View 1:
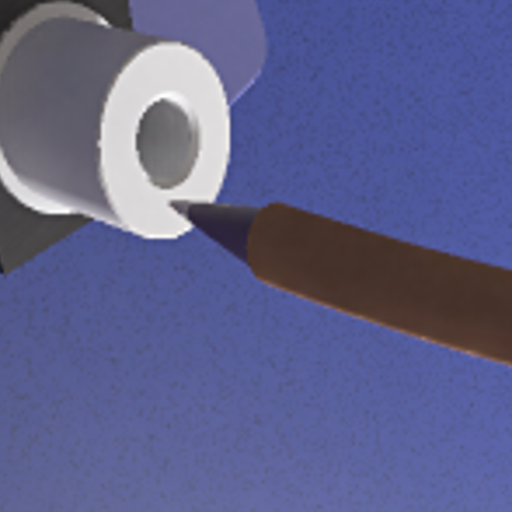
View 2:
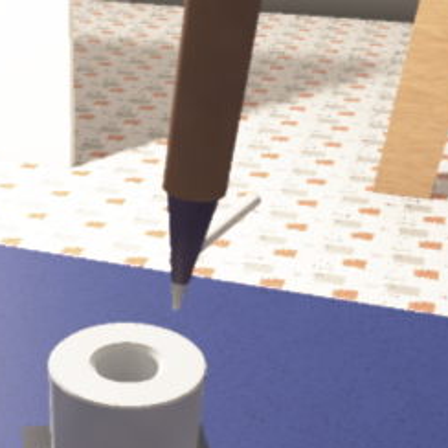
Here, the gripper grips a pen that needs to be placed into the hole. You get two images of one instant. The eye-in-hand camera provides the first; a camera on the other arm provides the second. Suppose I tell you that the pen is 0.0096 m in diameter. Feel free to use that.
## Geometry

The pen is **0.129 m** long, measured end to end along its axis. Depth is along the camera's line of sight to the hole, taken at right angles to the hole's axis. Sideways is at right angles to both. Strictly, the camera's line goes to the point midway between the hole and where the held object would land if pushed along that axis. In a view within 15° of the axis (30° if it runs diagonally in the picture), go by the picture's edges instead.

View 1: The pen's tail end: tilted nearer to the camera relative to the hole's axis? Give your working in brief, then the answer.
If it were straight, the pen would be seen about 45° from end-on
It's seen about 43° from end-on
Its tail end leans 45 - 43 = 2° nearer to the camera, so its leading end points further from the camera
Answer: Yes
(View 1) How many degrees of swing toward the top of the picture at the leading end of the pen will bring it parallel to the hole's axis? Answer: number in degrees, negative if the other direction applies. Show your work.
Leading end at (171, 203)
30 mm back along its center line: (349, 269)
If it were straight, that would be at (358, 256)
The difference has a component of 14.6 px toward the bottom of the picture
At about 9.09 px/mm, that's 14.6 / 9.09 = 1.6 mm
Its tail end leans asin(1.6 / 30) = 3° that way, so its leading end points toward the top of the picture
Answer: -3
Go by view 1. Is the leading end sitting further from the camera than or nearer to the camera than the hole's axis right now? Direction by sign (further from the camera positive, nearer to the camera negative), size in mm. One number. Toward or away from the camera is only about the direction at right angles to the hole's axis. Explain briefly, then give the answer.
View 1: leading end at (171, 203), hole at (168, 140)
View 2: leading end at (176, 308), hole at (127, 361)
Let g be the gap along the axis, d the offset away from view 1's camera, and s the offset downward in view 1
s ≈ 7.6 mm
In view 1 it looks 1.5 mm out along the axis: 0.7 g + 0.71 d - 0.03 s = 1.5
In view 2 it looks 7.5 mm across the axis (right is positive): -0.91 d + 0.42 s = 7.5
Solving: g = 7.3 mm, d = -4.7 mm
Answer: -4.7
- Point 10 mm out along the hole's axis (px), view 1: (220, 155)
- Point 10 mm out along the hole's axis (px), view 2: (130, 305)
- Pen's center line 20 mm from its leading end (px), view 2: (195, 179)
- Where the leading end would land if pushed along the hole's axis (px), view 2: (172, 347)
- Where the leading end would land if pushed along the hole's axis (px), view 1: (134, 191)
